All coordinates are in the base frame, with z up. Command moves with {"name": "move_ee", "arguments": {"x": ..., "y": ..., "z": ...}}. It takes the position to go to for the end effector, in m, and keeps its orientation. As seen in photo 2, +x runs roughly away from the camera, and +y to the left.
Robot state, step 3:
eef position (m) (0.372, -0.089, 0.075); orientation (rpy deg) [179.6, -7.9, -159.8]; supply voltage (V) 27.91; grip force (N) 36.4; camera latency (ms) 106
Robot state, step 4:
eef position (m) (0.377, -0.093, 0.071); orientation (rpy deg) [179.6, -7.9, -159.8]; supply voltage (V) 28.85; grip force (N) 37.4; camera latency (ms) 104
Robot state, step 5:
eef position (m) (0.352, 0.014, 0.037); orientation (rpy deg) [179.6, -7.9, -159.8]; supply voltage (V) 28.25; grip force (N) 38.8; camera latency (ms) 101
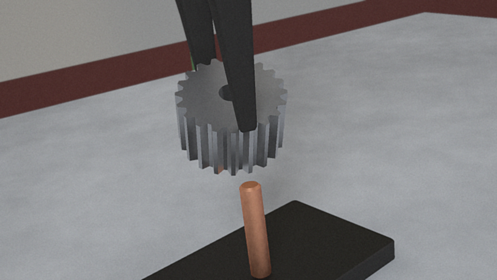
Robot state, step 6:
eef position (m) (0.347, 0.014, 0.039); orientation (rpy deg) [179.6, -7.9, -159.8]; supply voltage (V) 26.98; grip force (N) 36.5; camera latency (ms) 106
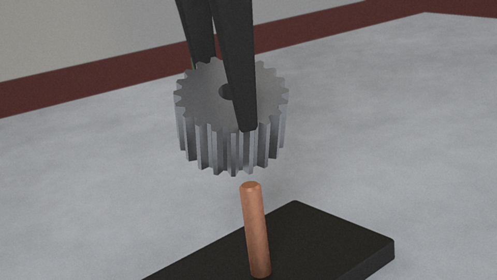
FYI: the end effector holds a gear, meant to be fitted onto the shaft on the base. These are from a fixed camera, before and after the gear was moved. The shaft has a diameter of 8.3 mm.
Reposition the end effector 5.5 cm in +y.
{"name": "move_ee", "arguments": {"x": 0.347, "y": 0.069, "z": 0.039}}

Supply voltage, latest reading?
26.98 V

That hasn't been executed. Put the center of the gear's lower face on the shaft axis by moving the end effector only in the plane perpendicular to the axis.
{"name": "move_ee", "arguments": {"x": 0.345, "y": 0.010, "z": 0.039}}
